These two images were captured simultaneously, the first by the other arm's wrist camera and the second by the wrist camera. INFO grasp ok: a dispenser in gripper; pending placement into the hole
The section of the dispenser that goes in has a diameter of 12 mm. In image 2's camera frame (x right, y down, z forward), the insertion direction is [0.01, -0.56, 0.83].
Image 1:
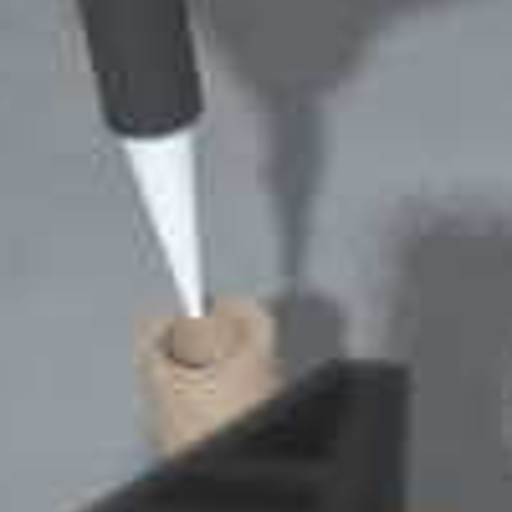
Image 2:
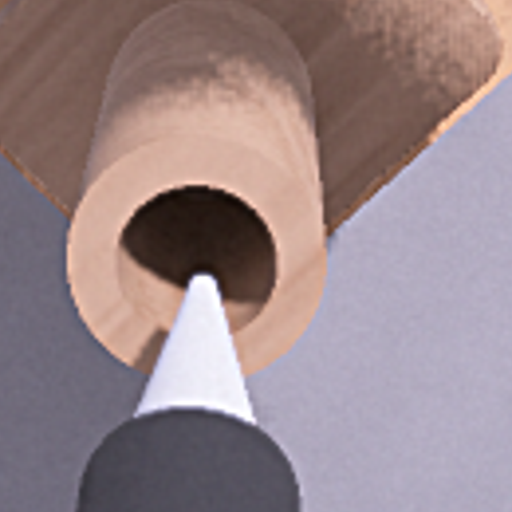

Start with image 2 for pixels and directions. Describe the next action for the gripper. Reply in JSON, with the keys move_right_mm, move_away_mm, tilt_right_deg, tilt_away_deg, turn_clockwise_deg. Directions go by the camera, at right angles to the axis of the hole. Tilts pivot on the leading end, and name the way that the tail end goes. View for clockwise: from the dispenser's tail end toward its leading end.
{"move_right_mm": -0.7, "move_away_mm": 0.3, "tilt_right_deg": 0, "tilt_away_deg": 0, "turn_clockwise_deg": 0}
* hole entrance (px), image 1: (205, 339)
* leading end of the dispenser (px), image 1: (196, 313)
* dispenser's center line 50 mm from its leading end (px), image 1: (144, 64)
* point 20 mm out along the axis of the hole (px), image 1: (185, 247)
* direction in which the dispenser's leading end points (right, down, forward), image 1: [0.02, 0.74, 0.67]
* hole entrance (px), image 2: (196, 265)
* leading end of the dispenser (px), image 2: (202, 288)
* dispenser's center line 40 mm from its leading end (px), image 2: (190, 496)
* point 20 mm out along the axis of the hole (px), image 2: (189, 352)
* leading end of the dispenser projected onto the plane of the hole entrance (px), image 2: (204, 263)
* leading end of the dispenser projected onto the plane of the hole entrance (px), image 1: (201, 341)
